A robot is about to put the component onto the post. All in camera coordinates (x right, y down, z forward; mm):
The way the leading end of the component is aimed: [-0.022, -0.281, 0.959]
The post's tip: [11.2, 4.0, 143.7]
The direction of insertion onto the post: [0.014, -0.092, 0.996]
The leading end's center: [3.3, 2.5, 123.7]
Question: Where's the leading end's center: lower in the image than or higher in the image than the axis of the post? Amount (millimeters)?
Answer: higher, 3.3 mm
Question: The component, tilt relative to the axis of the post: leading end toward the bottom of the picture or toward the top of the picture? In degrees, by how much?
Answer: up, 11°
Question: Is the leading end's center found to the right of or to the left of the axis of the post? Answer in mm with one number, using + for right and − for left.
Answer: -7.6
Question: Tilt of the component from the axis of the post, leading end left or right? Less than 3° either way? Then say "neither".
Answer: neither
